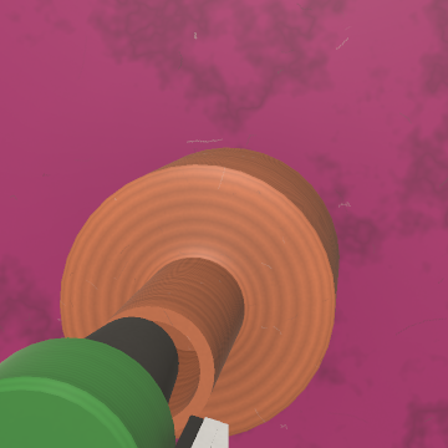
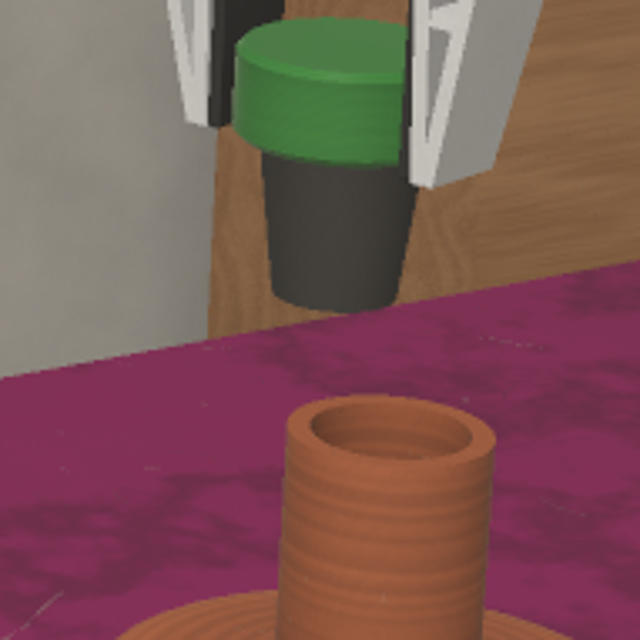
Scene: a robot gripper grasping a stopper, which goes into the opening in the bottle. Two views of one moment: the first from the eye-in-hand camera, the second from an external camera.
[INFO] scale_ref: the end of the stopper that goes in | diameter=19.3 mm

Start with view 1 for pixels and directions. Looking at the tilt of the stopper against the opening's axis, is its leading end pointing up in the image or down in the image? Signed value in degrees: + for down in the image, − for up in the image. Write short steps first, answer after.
Leading end at (131, 363)
20 mm back along its center line: (74, 437)
If it were straight, that would be at (74, 437)
The difference has a component of 0.0 px up in the image
At about 7.75 px/mm, that's 0.0 / 7.75 = 0.0 mm
Its rear end leans asin(0.0 / 20) = 0° that way
So: 0
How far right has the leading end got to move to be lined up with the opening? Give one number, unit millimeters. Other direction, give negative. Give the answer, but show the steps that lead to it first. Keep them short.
Leading end at (131, 363), opening at (148, 371)
Gap along the axis ≈ 21.2 mm
Pushed straight in, it lands at (171, 312)
Its miss has a component of 22.7 px right
Scale that way ≈ 5.07 px/mm
Offset = 22.7 / 5.07 = 4.5 mm
So: -4.5
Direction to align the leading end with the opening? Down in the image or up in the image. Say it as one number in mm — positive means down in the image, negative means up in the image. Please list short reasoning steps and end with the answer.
Leading end at (131, 363), opening at (148, 371)
Gap along the axis ≈ 21.2 mm
Pushed straight in, it lands at (171, 312)
Its miss has a component of 59.1 px up in the image
Scale that way ≈ 5.07 px/mm
Offset = 59.1 / 5.07 = 11.7 mm
So: +11.7
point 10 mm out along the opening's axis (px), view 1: (130, 398)
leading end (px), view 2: (334, 292)
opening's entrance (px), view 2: (390, 430)
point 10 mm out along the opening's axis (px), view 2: (395, 356)
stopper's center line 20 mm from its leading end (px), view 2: (342, 139)
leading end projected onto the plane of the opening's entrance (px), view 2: (324, 452)
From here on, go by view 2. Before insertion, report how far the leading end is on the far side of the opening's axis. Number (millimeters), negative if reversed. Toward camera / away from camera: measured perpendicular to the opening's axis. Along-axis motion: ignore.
-9.6
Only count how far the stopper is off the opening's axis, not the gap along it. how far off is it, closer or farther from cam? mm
closer, 9.6 mm
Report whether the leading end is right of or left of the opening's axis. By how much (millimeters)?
7.9 mm left
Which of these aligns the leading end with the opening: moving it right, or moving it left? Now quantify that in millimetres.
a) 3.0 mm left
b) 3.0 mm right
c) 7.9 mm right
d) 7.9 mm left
c
